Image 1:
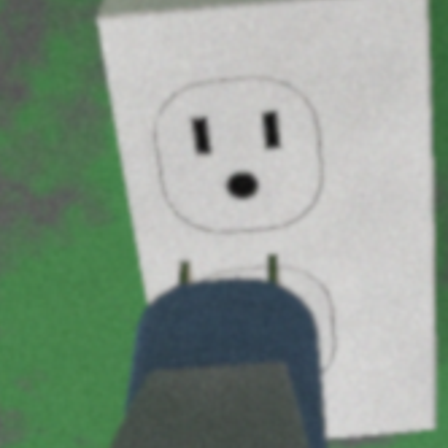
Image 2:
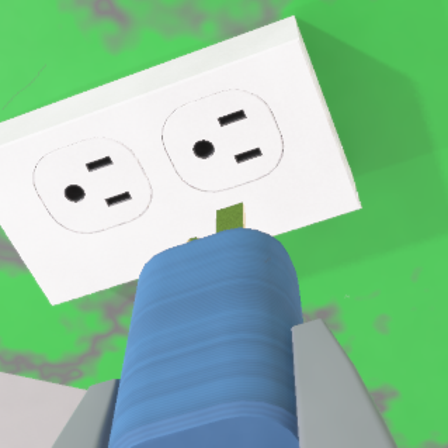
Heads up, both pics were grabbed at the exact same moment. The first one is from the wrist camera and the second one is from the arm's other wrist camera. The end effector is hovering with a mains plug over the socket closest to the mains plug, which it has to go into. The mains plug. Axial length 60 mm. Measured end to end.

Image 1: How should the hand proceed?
It's lined up and straight, so slide it straight in.
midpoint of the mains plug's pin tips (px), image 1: [234, 301]
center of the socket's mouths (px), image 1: [239, 158]
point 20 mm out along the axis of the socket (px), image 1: [237, 216]
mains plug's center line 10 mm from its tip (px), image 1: [233, 343]
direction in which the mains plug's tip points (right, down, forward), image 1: [0.00, -0.44, 0.90]
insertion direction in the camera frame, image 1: [0.00, -0.45, 0.90]
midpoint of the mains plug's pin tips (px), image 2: [219, 236]
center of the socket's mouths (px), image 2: [223, 142]
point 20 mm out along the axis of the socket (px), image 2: [222, 181]
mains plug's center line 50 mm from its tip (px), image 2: [214, 421]
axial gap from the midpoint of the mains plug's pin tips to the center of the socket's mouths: 43 mm
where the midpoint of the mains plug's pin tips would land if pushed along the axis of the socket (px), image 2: [222, 143]
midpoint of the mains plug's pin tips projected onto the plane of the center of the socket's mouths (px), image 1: [239, 158]
